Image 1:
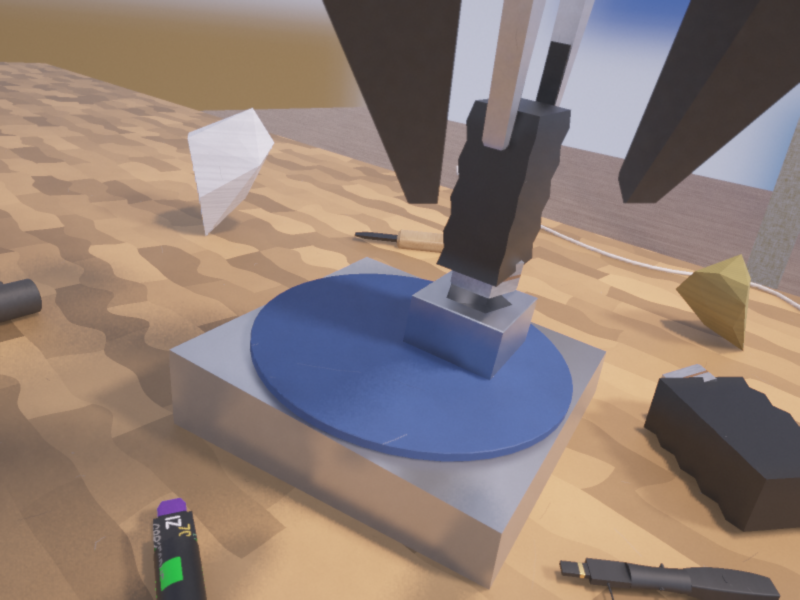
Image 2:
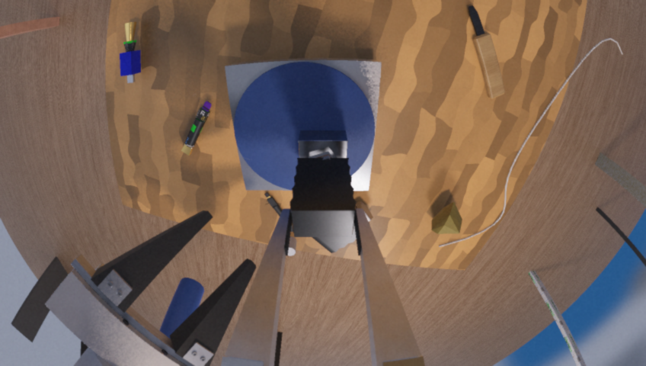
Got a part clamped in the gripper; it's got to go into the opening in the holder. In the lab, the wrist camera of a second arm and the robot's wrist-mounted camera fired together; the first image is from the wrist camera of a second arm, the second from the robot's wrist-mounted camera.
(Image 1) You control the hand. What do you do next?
It's lined up and straight, so guide it straight in.
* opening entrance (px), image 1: (477, 296)
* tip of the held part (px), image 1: (480, 282)
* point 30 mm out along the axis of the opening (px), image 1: (495, 226)
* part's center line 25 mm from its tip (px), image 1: (495, 223)
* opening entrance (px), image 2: (322, 161)
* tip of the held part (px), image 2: (322, 164)
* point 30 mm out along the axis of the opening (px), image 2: (322, 181)
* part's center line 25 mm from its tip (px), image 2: (322, 182)
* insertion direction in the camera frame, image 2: [0.00, -0.58, 0.81]
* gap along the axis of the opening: 6.0 mm
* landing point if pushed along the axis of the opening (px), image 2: (322, 161)
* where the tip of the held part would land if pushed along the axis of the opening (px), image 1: (477, 296)
